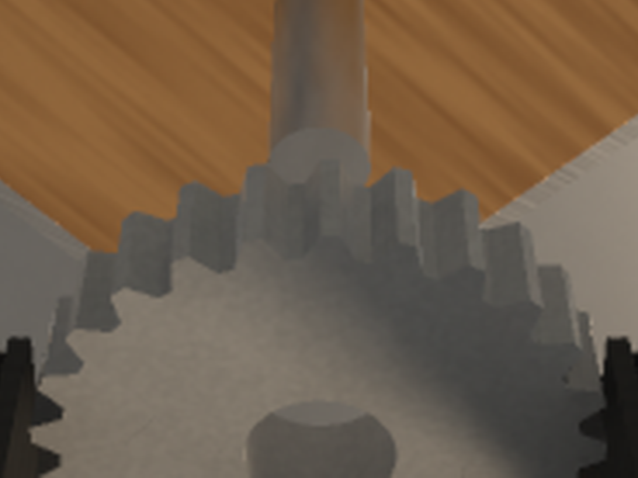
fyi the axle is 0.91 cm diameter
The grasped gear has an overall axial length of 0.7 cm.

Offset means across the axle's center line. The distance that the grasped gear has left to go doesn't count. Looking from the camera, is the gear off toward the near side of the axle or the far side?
Far side
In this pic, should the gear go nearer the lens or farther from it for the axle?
Nearer
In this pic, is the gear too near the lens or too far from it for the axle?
Too far
